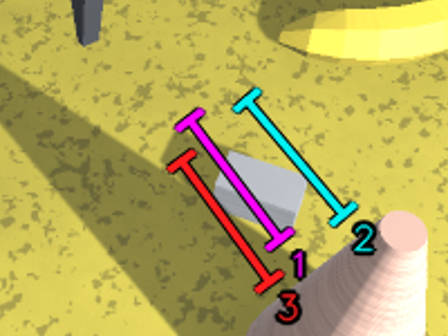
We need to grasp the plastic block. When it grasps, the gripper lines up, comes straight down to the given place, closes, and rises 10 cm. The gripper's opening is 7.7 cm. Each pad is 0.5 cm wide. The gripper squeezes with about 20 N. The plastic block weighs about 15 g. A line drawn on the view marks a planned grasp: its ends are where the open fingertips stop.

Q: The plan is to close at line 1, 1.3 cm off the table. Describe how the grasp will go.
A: It slips out as the fingers close.
